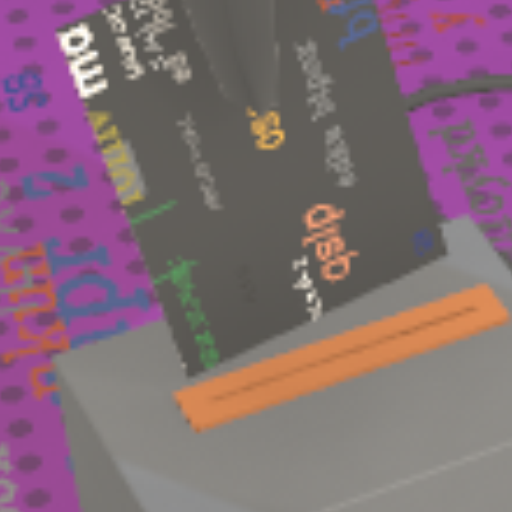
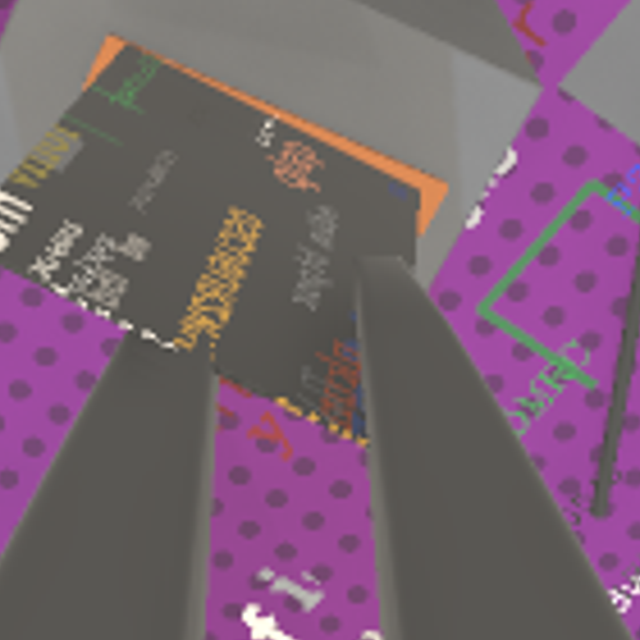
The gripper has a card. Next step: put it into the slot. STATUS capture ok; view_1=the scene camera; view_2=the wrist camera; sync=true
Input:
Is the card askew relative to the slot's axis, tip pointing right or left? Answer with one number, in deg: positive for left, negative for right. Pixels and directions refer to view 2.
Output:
-8

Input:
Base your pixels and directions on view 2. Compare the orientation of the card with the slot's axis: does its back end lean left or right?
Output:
Left

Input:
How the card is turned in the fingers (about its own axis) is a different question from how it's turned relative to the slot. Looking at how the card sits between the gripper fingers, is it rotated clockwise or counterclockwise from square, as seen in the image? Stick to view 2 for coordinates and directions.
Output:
Clockwise

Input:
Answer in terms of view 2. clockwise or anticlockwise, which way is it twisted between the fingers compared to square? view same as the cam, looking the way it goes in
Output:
clockwise

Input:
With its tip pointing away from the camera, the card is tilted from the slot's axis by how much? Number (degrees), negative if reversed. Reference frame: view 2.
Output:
4

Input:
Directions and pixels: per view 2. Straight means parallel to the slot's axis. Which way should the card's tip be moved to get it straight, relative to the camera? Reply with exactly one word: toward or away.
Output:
toward

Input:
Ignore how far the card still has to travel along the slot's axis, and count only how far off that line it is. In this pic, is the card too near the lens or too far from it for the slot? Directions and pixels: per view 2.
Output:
Too near

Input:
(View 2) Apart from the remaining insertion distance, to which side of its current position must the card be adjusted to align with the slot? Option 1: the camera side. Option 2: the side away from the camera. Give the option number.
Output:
2
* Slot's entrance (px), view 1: [343, 354]
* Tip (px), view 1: [319, 315]
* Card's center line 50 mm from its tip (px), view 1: [253, 119]
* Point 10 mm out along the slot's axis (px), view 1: [339, 314]
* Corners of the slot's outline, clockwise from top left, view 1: [211, 398], [469, 307], [472, 311], [214, 402]
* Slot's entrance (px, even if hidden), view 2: [268, 139]
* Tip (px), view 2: [273, 118]
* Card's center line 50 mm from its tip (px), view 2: [226, 230]
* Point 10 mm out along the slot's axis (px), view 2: [269, 161]
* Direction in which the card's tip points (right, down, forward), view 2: [0.12, -0.29, 0.95]
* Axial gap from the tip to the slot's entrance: 6.0 mm
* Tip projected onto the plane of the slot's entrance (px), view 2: [273, 105]
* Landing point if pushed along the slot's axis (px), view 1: [321, 339]
